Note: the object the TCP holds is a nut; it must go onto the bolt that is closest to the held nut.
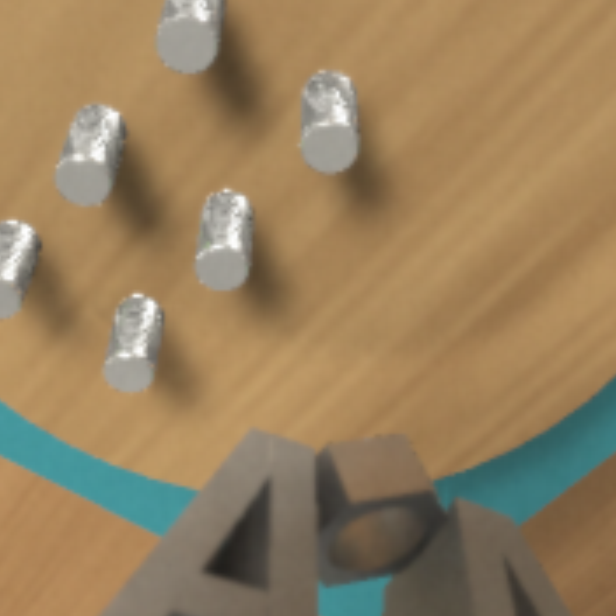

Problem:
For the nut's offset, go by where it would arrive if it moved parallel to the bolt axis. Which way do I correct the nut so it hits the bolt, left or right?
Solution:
left

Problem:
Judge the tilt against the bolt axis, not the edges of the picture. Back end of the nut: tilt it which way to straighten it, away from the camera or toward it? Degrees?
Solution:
Toward the camera, 10°

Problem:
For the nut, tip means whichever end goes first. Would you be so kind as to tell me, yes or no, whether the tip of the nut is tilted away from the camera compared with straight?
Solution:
No

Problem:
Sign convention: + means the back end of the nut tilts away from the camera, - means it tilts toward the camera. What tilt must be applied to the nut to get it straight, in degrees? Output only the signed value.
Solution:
-10

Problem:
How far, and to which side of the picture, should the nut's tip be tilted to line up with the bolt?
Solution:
18° to the right

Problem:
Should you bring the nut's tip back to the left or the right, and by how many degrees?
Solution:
The right, 18°

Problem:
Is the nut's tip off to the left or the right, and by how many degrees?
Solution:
The left, 18°
